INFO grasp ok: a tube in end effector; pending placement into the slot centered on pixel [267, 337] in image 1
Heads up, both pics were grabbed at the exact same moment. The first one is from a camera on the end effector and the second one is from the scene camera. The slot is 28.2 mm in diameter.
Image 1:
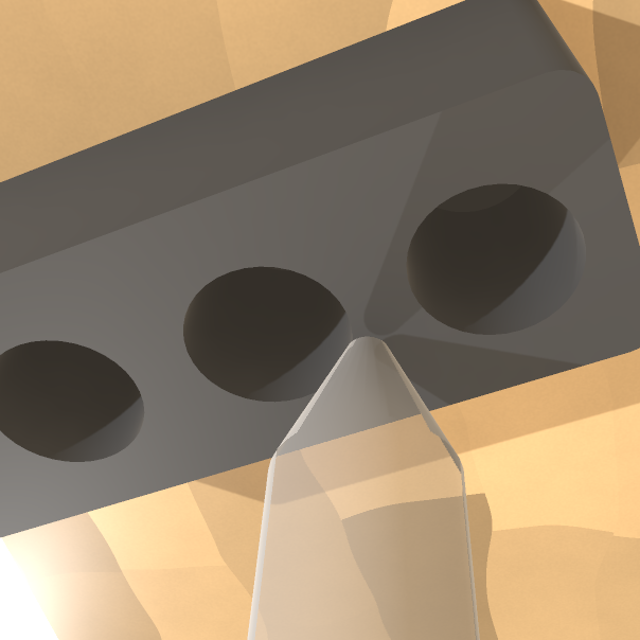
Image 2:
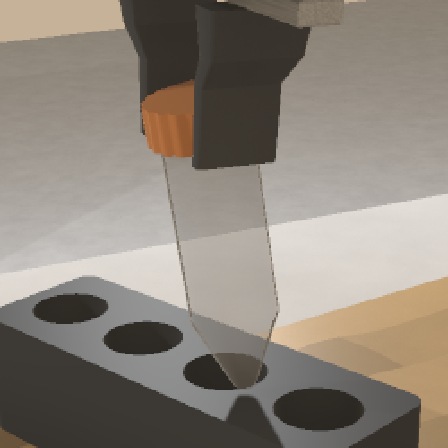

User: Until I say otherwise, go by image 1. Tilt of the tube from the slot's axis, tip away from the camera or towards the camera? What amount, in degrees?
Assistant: Towards, 8°
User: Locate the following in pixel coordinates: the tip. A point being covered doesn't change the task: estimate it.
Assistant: (367, 351)
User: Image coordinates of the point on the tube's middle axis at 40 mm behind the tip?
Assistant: (364, 581)
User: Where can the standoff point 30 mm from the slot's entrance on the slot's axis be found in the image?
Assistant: (246, 473)
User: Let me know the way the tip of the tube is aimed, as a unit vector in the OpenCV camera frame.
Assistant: [0.02, -0.62, 0.79]
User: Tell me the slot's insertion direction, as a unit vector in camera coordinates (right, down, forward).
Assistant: [0.01, -0.51, 0.86]
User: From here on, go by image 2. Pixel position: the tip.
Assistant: (245, 384)
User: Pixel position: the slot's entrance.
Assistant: (225, 370)
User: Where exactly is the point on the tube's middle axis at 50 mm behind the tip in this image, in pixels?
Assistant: (222, 239)
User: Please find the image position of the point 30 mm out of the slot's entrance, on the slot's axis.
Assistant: (223, 286)
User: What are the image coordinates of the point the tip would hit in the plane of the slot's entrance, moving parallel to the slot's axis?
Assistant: (245, 392)
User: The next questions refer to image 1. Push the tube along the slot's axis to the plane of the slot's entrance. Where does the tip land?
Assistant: (367, 340)
